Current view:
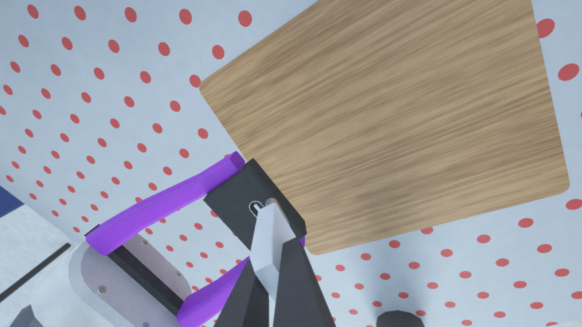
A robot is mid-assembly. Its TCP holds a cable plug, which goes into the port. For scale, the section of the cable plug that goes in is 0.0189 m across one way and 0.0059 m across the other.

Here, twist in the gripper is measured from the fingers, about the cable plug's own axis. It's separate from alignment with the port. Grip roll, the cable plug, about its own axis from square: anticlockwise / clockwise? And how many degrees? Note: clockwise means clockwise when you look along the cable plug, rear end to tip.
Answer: 0°

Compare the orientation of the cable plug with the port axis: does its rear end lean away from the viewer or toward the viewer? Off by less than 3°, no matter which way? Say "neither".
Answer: neither

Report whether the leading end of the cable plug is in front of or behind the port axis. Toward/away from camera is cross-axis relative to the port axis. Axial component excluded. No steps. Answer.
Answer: in front

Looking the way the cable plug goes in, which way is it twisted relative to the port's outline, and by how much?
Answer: Clockwise, 9°

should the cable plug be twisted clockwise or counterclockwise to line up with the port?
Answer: counterclockwise

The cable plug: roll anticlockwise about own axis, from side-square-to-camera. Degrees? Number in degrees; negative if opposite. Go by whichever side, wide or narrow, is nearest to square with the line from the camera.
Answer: 31
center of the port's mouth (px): (263, 216)
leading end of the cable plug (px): (277, 213)
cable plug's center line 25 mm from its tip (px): (276, 240)
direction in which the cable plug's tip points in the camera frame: [-0.04, -0.29, 0.96]
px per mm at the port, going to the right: 1.9
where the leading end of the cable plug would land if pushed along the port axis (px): (277, 211)
